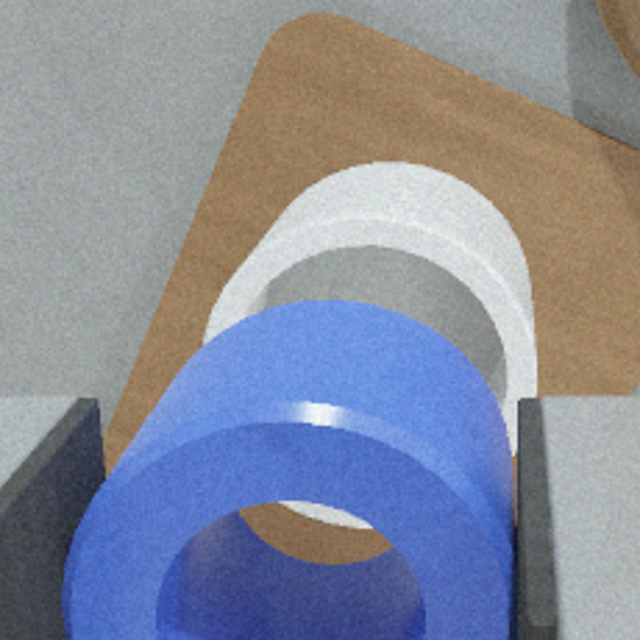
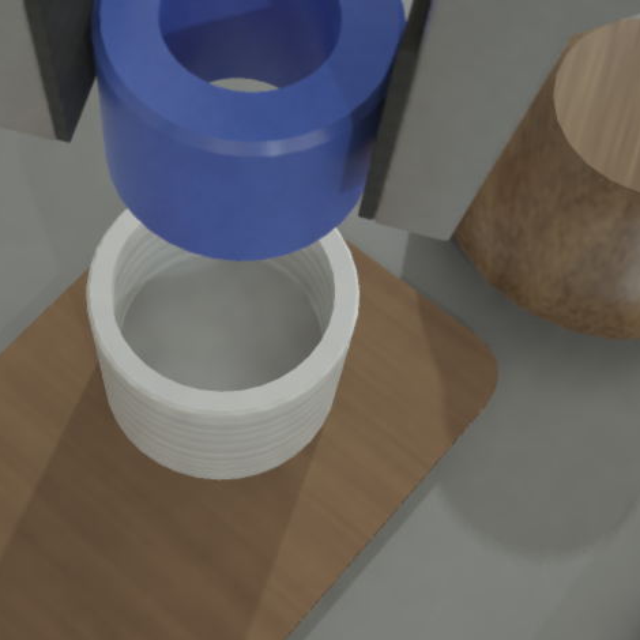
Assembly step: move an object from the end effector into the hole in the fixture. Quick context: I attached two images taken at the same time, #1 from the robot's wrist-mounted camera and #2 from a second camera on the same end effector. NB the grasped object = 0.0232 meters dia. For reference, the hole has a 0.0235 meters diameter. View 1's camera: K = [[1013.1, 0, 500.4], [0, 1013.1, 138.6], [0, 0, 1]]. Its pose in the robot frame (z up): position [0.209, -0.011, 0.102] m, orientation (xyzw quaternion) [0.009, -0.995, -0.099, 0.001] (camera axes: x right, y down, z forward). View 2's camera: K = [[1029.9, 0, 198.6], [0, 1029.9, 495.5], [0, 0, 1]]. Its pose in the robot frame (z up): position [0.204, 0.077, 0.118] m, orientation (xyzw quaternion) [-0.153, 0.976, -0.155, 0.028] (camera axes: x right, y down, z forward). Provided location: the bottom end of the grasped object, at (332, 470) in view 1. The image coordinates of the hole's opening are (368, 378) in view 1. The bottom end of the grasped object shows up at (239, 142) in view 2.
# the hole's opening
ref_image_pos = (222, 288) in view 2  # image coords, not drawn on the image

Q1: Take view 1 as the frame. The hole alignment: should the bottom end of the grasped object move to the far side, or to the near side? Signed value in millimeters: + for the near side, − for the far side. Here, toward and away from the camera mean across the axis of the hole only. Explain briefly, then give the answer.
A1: View 1: leading end at (332, 470), hole at (368, 378)
View 2: leading end at (239, 142), hole at (222, 288)
Let g be the gap along the axis, d the offset away from view 1's camera, and s the offset to the right in view 1
s ≈ -0.6 mm
In view 1 it looks 6.1 mm out along the axis: 0.43 g + 0.9 d + 0.01 s = 6.1
In view 2 it looks 12.4 mm out along the axis: 0.49 g - 0.73 d - 0.47 s = 12.4
Solving: g = 20.4 mm, d = -2.9 mm
So: -2.9
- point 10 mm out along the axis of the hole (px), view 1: (351, 435)
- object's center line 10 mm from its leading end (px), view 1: (306, 565)
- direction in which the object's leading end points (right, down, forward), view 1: [-0.03, -0.20, 0.98]
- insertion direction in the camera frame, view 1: [0.00, -0.20, 0.98]
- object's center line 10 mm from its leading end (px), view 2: (246, 61)
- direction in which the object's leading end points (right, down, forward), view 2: [-0.02, 0.30, 0.95]
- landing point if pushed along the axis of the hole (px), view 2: (233, 265)
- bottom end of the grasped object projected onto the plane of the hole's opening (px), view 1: (371, 345)
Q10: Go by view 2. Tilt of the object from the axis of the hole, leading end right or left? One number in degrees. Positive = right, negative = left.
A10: -1
